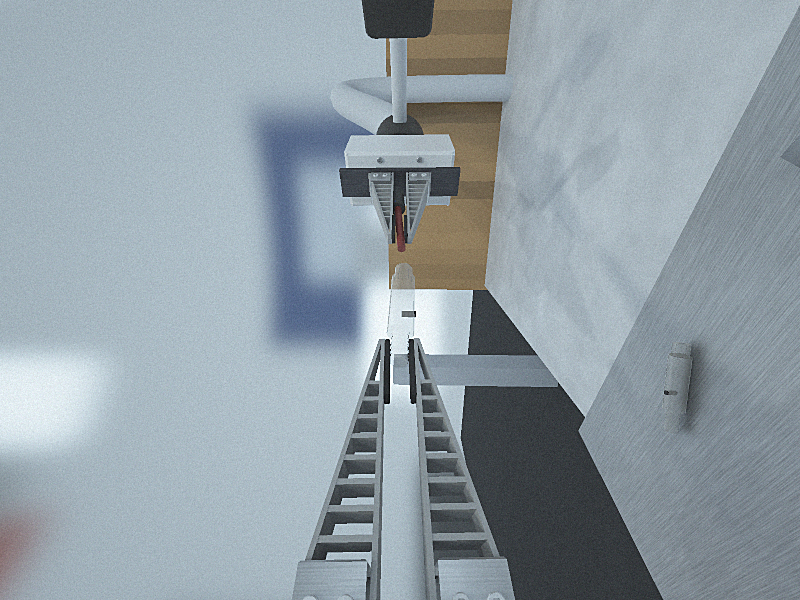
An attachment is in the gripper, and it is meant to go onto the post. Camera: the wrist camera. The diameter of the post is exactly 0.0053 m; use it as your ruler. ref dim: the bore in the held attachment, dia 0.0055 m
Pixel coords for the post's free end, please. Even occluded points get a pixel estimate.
[401, 248]
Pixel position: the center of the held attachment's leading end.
[403, 269]
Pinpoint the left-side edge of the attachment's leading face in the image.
[395, 269]
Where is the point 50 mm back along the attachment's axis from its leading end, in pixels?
[400, 336]
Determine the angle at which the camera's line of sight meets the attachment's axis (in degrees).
37°
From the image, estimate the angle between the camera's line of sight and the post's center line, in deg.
33°
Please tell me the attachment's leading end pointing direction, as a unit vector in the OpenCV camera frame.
[0.04, -0.68, 0.73]
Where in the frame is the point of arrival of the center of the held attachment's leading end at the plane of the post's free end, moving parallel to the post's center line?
[401, 245]
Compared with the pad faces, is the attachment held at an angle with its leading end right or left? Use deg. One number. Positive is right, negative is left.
3
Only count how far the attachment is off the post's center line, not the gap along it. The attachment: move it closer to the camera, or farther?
Farther
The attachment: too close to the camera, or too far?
Too close
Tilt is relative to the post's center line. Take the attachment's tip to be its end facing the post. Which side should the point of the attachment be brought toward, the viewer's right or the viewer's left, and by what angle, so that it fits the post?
The viewer's left, 5°
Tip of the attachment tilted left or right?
Right
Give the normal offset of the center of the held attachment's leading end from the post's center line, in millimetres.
2.7 mm
